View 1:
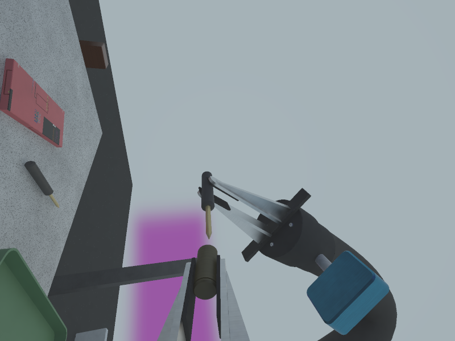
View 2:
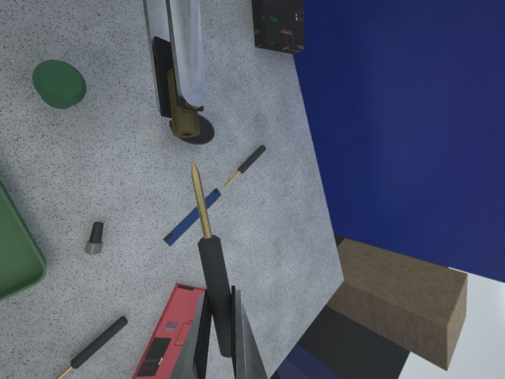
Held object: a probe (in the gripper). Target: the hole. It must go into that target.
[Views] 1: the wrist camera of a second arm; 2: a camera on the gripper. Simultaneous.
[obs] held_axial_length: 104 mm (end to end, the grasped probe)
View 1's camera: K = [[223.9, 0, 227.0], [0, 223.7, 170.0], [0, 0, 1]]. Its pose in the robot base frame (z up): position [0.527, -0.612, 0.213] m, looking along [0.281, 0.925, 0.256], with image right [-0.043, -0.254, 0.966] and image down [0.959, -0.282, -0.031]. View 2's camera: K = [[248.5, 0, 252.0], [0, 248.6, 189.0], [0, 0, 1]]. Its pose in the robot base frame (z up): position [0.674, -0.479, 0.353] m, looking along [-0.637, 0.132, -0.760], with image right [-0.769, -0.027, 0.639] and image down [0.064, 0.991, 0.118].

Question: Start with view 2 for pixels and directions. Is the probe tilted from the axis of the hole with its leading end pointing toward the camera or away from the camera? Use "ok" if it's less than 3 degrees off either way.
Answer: toward

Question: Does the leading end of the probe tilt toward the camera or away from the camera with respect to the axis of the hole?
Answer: toward

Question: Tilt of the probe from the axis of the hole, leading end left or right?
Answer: left

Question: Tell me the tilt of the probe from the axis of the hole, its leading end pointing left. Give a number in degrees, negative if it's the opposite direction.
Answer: 6

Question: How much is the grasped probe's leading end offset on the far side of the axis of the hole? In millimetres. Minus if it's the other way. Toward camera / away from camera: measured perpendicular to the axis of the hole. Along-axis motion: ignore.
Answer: 0.3
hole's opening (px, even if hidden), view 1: (207, 252)
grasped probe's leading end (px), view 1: (209, 239)
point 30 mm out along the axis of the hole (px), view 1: (209, 228)
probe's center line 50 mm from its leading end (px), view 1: (207, 200)
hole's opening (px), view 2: (186, 134)
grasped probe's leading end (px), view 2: (192, 160)
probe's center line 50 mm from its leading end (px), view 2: (212, 256)
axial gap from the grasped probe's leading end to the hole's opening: 13.3 mm
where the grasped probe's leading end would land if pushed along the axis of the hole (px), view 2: (189, 134)
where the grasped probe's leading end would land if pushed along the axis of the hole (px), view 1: (208, 250)

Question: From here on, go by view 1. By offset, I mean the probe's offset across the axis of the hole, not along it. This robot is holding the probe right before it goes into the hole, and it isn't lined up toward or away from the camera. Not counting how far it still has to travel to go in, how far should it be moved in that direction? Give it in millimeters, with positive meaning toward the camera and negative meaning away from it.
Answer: -1.5 mm

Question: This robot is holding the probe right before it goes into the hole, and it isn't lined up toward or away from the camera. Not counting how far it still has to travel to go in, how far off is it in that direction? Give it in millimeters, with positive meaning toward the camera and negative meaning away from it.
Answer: +1.5 mm
